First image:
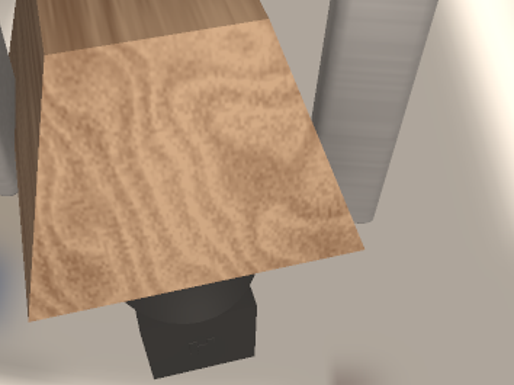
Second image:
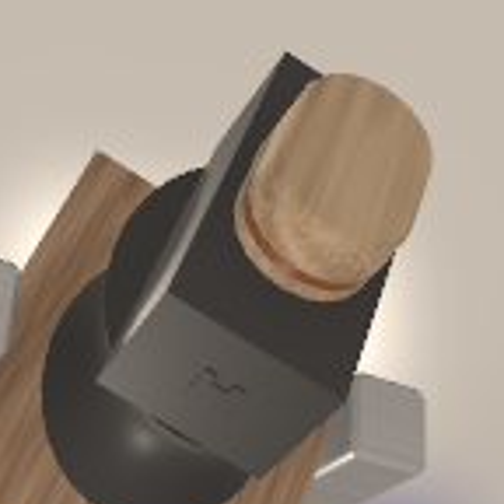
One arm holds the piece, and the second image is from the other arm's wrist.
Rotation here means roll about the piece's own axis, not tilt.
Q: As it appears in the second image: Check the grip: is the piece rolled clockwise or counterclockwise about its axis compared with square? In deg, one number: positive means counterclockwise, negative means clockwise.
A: -19
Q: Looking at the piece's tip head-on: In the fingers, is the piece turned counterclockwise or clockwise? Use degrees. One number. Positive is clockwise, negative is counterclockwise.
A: +19
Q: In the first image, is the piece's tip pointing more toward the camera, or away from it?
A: away
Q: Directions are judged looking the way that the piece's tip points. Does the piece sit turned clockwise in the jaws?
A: no
